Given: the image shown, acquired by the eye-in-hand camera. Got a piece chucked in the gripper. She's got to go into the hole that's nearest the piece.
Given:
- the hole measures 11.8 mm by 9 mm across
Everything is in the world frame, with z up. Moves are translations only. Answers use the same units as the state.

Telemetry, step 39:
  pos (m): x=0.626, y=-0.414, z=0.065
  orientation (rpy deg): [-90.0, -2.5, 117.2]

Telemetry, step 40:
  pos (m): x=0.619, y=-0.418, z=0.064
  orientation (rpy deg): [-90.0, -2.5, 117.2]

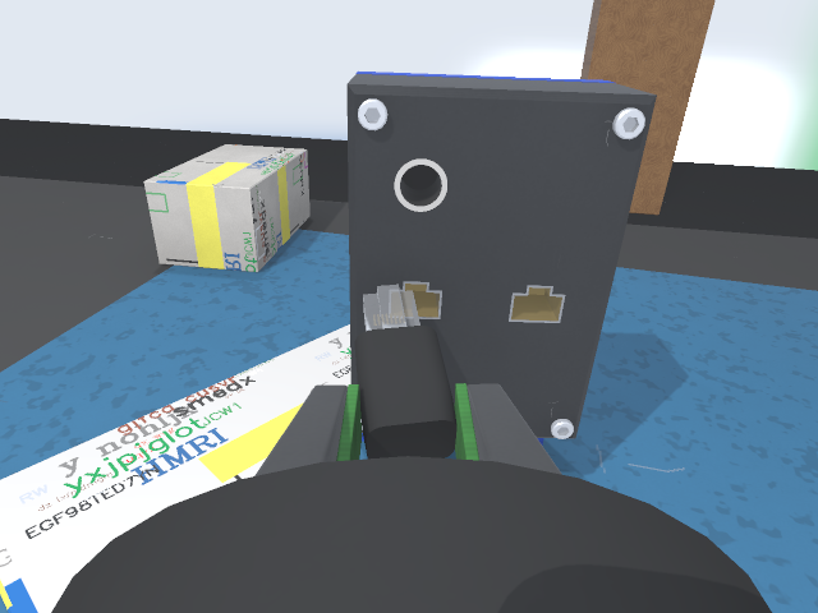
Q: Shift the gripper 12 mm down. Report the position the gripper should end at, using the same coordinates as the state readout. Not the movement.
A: x=0.619, y=-0.418, z=0.052
